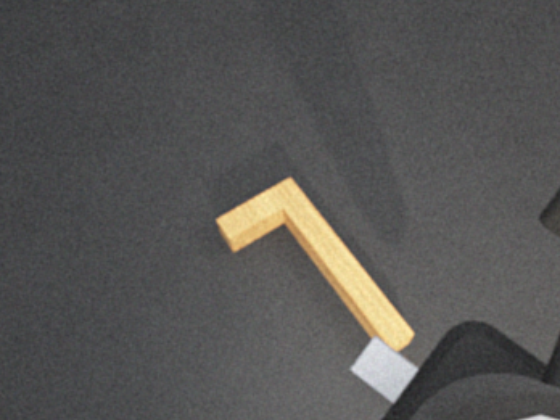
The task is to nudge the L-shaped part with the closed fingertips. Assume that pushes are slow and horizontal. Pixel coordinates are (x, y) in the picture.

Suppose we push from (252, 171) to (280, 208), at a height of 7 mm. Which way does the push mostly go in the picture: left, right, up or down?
down

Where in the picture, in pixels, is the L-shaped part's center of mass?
(316, 253)

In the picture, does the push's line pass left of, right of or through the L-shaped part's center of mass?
Through it

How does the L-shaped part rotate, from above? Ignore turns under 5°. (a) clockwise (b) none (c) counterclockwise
b
